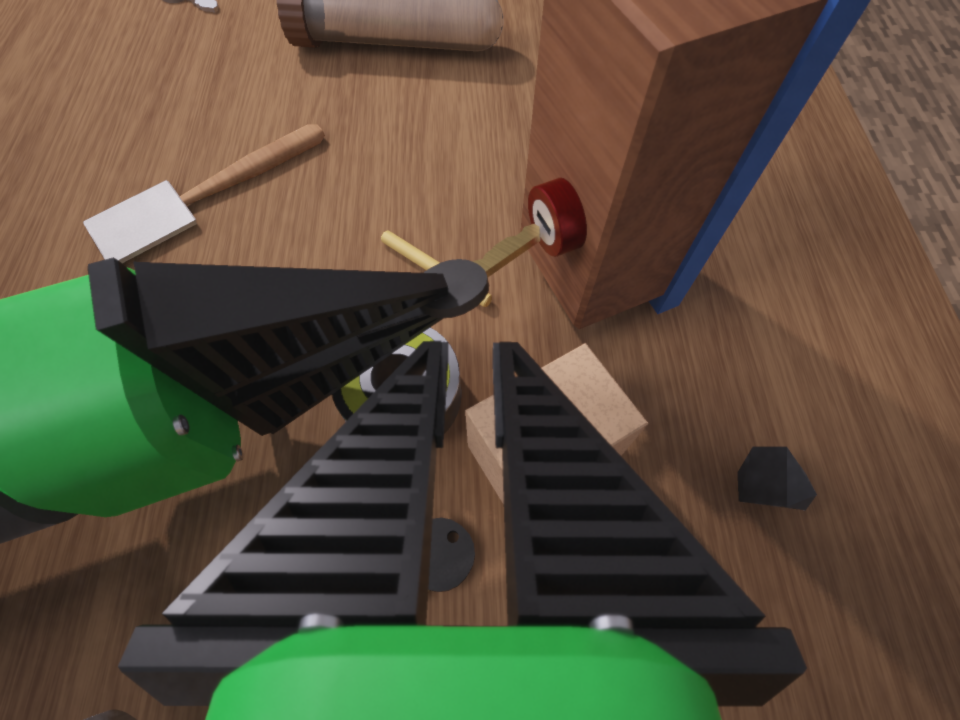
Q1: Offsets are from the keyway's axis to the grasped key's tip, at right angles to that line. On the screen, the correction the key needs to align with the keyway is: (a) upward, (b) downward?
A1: (a) upward
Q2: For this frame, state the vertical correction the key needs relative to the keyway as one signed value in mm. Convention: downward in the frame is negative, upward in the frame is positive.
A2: +1.0 mm
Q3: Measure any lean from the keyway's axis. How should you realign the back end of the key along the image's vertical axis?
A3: Tilt it up
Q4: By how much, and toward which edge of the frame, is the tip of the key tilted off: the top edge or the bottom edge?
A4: 12.2° toward the top edge
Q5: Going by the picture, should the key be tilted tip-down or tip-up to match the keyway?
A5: tip-down
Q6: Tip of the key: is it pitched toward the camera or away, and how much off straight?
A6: Away, 11.9°
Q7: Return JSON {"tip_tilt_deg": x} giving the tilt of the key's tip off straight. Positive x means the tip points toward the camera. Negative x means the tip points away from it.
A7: {"tip_tilt_deg": -11.9}
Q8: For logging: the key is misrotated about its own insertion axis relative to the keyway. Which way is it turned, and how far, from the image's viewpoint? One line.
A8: counterclockwise 19.8 degrees
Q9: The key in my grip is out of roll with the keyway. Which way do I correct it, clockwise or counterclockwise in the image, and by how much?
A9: Clockwise, by 19.8°.
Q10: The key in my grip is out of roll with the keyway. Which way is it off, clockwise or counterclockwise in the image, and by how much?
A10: Counterclockwise, by 19.8°.
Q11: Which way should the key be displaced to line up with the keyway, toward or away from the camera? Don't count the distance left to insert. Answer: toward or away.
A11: toward
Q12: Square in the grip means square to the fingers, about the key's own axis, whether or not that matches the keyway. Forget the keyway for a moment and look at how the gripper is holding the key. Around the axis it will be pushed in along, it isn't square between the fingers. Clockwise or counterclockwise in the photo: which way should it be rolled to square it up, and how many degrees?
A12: clockwise, 24.5 degrees
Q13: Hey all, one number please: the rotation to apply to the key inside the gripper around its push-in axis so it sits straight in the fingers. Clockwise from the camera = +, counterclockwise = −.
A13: 24.5°
